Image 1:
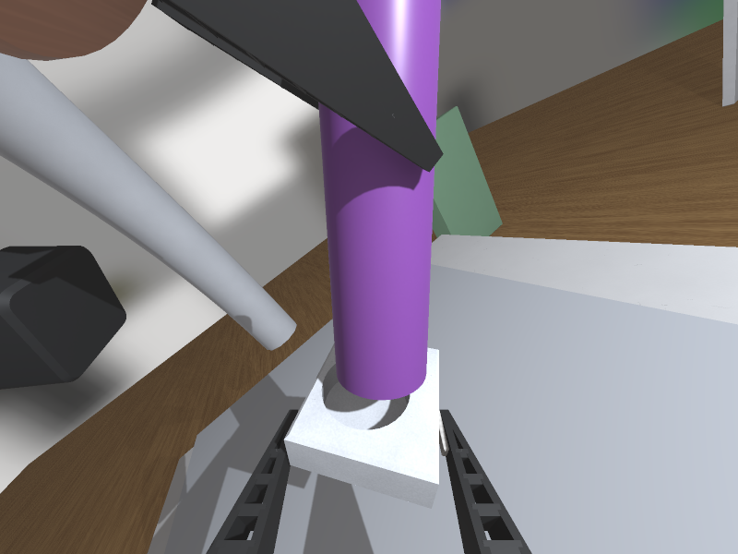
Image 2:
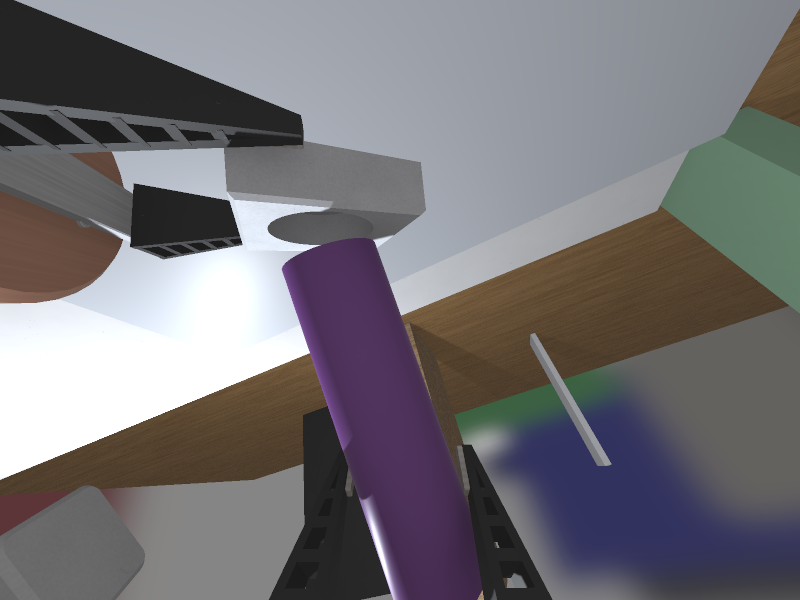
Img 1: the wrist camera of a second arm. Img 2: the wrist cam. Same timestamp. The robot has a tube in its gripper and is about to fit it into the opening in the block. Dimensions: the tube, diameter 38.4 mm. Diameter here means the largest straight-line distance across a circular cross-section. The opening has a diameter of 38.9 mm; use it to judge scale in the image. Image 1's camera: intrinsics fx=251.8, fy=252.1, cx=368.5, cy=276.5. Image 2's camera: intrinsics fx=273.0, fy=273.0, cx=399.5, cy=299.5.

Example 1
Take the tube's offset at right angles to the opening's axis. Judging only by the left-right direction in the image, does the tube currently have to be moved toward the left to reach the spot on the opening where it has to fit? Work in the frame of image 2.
Yes
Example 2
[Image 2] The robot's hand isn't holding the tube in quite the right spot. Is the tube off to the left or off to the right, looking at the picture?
It's off to the right.
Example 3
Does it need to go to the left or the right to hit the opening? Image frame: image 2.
left
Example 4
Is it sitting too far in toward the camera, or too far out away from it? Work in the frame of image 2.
Too far out away from it
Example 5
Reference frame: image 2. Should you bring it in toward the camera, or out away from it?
In toward the camera
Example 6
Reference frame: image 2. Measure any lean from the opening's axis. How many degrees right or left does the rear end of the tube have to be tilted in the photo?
14° left.
